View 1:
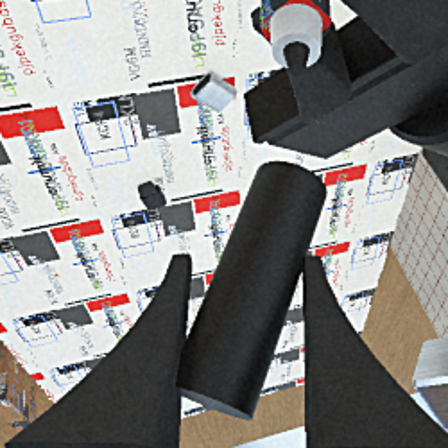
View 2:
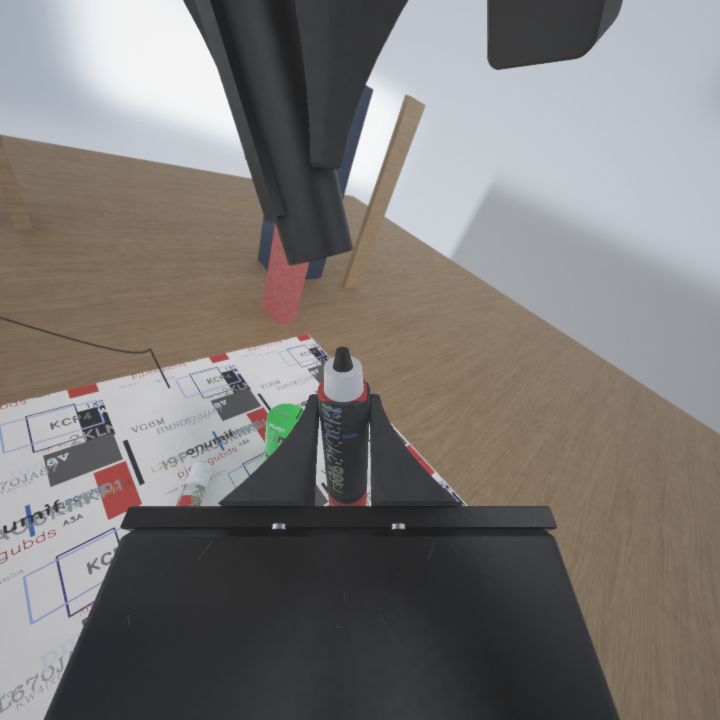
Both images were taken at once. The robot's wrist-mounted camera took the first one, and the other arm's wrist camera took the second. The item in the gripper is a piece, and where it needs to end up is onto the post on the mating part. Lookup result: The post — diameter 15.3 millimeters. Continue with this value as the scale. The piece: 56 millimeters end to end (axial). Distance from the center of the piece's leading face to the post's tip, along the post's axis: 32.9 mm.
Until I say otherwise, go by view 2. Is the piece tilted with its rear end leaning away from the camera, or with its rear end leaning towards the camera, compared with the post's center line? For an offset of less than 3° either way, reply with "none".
away

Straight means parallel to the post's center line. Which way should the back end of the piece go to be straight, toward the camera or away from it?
Toward the camera, by 14.0°.

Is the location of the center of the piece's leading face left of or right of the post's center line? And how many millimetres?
left, 5.1 mm

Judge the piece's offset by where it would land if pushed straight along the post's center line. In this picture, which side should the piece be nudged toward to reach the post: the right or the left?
It should be nudged toward the right.

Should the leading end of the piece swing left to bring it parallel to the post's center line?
yes

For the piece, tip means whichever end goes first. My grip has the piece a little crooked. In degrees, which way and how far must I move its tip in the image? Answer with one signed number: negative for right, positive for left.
11.9°

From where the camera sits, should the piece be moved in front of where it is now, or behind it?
behind

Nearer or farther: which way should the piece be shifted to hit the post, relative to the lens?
Farther
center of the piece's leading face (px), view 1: (291, 182)
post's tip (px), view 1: (296, 70)
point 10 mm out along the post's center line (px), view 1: (297, 98)
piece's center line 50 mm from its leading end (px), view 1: (219, 376)
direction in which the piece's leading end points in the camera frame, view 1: [0.33, -0.83, 0.46]
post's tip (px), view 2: (342, 350)
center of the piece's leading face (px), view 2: (321, 257)
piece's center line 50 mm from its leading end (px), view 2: (258, 20)
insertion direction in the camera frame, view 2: [0.00, 0.81, 0.58]
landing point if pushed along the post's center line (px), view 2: (328, 354)
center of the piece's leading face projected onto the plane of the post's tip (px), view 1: (290, 83)

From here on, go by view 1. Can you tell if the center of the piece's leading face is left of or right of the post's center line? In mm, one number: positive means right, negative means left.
-1.8
